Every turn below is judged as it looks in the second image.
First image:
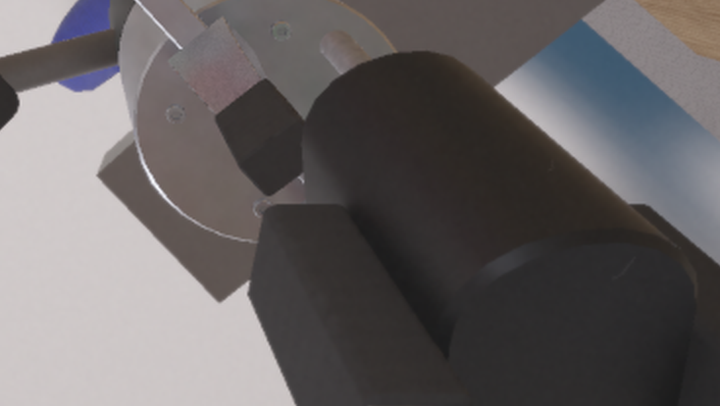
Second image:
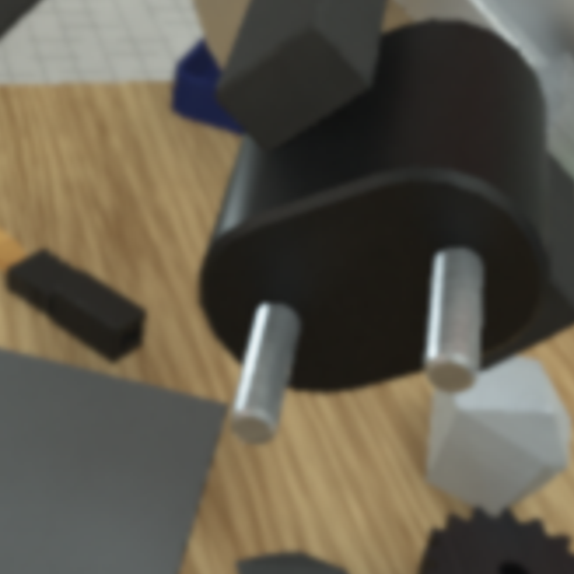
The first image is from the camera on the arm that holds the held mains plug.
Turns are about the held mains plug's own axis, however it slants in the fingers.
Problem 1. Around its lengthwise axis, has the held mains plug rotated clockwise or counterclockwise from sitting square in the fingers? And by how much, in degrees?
clockwise, 14 degrees

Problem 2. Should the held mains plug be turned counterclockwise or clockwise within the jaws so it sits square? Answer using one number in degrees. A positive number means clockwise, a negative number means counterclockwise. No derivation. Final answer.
-14

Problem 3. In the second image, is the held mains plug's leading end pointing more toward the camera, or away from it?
toward
